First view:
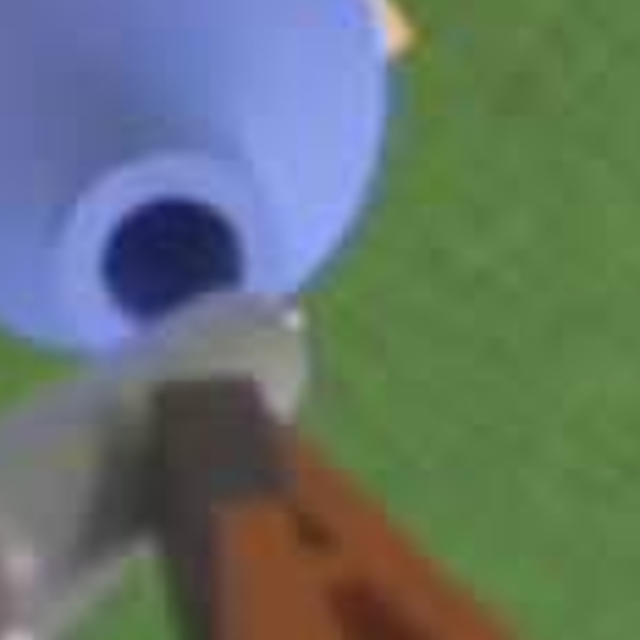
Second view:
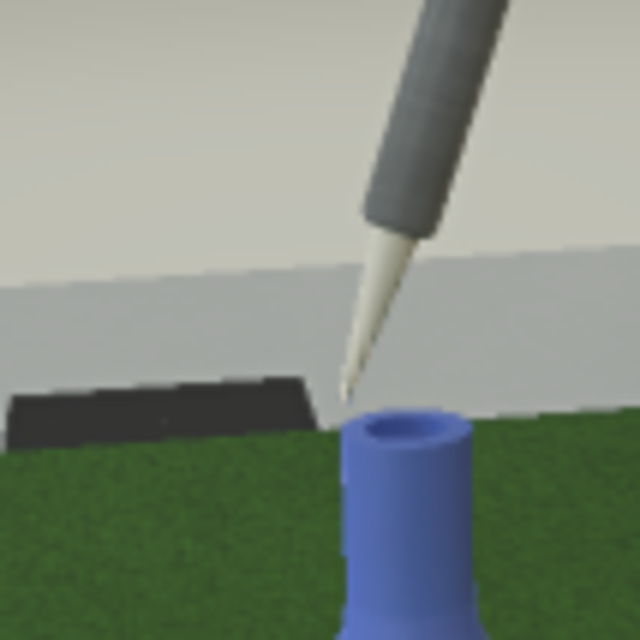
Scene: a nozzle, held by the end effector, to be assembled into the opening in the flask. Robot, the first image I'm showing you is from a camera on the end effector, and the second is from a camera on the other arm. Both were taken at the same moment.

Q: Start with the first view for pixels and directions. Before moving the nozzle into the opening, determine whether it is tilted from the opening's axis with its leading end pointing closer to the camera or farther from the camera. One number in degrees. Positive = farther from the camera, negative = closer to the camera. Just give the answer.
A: +15.4
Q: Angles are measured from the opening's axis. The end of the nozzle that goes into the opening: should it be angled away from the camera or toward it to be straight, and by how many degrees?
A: Toward the camera, 15.4°
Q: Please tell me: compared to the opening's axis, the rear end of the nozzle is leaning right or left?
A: Left
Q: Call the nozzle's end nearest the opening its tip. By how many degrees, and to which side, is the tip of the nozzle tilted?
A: 12.3° to the right
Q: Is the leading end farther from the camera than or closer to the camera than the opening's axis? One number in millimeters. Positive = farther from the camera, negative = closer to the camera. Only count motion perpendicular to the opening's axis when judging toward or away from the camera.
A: +5.7
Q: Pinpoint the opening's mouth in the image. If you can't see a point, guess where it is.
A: [172, 266]
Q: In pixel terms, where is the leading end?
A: [291, 320]
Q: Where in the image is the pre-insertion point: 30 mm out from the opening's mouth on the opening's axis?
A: [207, 389]
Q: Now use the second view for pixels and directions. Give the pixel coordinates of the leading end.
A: [343, 400]
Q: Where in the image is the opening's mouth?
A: [406, 427]
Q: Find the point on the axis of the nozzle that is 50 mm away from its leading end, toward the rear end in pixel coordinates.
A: [457, 31]
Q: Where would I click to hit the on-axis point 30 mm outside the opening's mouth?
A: [400, 211]
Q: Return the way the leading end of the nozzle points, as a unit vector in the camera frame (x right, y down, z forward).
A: [-0.29, 0.90, 0.34]
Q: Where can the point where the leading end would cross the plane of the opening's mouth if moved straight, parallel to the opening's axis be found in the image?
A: [345, 438]
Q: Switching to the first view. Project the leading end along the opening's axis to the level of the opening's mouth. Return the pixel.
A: [283, 299]
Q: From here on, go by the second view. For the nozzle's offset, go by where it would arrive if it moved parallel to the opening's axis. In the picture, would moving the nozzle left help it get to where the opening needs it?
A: No
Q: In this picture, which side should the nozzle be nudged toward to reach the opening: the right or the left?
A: It should be nudged toward the right.
